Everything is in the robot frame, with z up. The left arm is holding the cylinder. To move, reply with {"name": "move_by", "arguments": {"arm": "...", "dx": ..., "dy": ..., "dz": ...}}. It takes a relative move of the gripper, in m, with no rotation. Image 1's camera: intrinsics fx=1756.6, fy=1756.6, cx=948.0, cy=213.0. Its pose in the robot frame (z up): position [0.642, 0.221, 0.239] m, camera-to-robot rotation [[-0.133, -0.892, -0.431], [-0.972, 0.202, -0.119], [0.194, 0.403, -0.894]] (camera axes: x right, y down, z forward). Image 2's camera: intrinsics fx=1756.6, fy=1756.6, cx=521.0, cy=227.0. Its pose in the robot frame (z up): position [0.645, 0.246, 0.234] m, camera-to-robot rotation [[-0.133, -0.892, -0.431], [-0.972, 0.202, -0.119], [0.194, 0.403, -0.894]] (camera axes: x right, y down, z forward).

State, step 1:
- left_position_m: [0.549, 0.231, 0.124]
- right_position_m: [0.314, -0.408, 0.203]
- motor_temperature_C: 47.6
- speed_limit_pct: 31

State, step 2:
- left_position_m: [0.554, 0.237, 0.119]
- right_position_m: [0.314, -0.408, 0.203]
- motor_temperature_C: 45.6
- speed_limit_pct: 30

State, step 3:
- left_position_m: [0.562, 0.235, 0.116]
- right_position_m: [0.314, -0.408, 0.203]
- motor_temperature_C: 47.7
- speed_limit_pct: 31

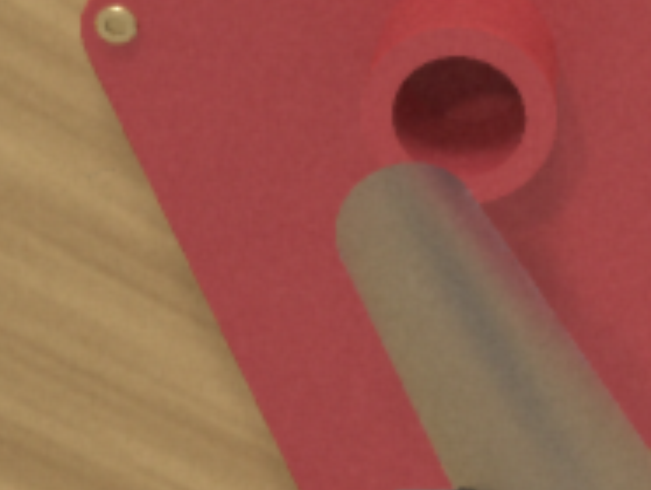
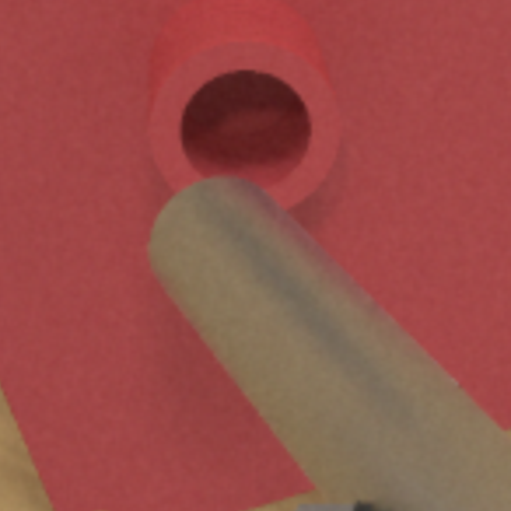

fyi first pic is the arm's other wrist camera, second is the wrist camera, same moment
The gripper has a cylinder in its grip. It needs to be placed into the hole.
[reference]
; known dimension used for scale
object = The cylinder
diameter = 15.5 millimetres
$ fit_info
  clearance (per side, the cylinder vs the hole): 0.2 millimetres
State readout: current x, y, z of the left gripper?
[0.562, 0.235, 0.116]
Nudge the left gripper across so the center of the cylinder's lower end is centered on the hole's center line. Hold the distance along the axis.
{"name": "move_by", "arguments": {"arm": "left", "dx": 0.003, "dy": -0.005, "dz": 0.000}}
